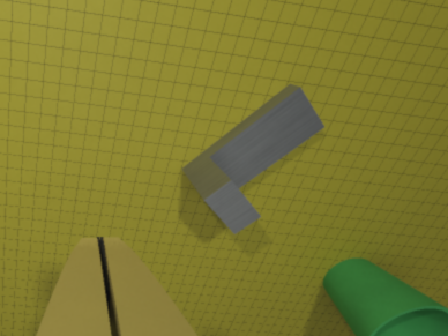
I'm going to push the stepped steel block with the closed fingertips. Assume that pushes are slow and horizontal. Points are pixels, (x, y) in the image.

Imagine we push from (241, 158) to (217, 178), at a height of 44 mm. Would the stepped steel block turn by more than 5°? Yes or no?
Yes
